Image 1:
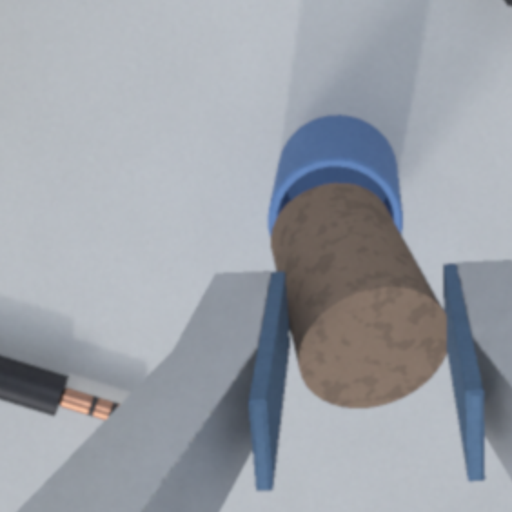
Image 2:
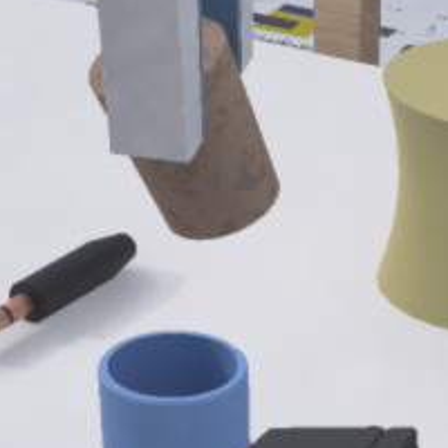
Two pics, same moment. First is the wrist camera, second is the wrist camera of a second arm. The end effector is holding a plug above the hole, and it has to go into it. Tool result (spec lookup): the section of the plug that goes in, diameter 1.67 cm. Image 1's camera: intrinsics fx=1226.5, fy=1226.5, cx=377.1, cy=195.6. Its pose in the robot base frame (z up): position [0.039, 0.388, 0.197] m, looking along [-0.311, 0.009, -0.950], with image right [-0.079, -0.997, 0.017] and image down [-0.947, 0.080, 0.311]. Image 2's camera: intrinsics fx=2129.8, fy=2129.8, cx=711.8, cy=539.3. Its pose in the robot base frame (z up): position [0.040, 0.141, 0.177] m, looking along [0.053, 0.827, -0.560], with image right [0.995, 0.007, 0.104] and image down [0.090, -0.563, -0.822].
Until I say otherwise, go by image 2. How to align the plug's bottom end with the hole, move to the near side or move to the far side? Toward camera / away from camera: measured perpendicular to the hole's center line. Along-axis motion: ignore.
Far side

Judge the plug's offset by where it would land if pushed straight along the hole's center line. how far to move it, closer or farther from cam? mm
farther, 2 mm

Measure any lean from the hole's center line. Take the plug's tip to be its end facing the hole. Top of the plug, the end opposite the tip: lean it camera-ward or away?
Away

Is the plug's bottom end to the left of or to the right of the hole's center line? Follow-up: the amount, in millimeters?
Right, 7 mm

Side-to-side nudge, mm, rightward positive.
-7 mm

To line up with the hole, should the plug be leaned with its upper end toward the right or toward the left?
Its upper end should be leaned toward the right.
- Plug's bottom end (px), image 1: (330, 234)
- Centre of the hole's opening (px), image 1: (335, 222)
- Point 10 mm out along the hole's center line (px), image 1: (334, 246)
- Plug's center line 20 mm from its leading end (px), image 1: (370, 335)
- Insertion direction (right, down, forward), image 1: [-0.02, -0.31, 0.95]
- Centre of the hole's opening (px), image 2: (173, 364)
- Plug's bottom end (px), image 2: (222, 201)
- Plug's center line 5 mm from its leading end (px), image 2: (208, 171)
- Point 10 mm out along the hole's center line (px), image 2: (170, 300)
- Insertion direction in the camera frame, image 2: [-0.10, 0.82, 0.56]
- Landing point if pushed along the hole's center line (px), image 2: (227, 371)
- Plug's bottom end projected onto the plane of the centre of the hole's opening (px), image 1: (334, 174)

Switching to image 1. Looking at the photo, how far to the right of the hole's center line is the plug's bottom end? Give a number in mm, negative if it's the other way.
-1
